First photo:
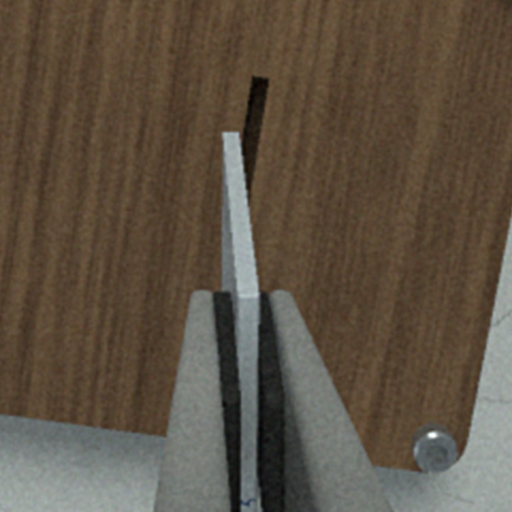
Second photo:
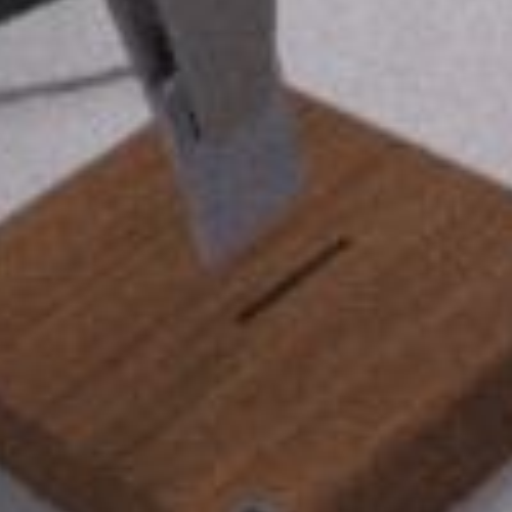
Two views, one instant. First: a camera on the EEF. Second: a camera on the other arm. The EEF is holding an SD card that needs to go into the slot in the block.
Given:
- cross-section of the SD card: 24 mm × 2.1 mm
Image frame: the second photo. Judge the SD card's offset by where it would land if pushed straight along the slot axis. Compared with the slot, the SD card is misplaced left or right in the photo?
Left
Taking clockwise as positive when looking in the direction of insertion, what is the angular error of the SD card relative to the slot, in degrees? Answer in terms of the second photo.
-8°
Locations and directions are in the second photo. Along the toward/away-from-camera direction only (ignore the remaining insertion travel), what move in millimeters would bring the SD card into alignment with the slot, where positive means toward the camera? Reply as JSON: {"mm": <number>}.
{"mm": 1.2}
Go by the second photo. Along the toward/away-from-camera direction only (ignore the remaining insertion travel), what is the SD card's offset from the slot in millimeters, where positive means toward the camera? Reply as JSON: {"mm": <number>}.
{"mm": -1.2}
